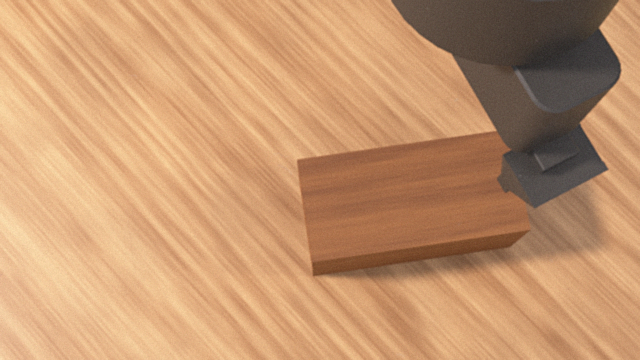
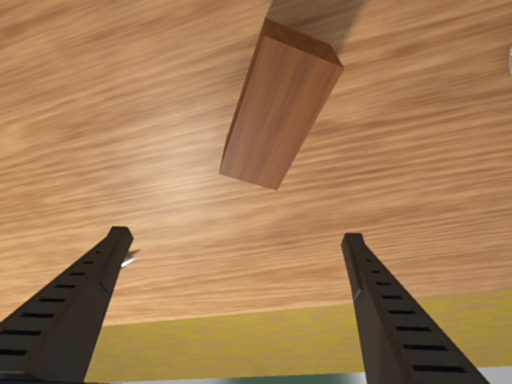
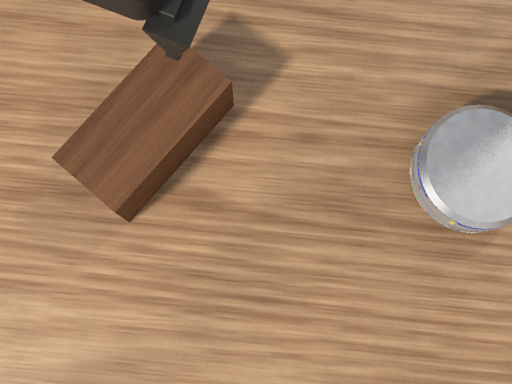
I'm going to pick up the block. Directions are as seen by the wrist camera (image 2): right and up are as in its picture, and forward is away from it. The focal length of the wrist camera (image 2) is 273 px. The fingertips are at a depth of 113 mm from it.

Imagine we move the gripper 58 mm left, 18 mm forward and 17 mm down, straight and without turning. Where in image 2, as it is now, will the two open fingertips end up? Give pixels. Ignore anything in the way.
(29, 262) and (208, 268)

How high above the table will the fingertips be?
165 mm

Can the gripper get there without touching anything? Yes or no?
Yes

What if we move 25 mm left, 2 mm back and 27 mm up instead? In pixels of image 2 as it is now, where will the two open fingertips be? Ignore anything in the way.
(69, 166) and (281, 171)

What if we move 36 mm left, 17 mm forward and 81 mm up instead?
(72, 56) and (254, 59)

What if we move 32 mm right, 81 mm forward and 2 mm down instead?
(228, 218) and (351, 221)

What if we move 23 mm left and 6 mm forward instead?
(87, 230) and (285, 236)

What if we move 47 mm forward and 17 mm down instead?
(168, 248) and (316, 253)

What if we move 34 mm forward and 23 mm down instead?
(160, 265) and (322, 270)

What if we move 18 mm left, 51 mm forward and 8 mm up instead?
(141, 207) and (285, 211)
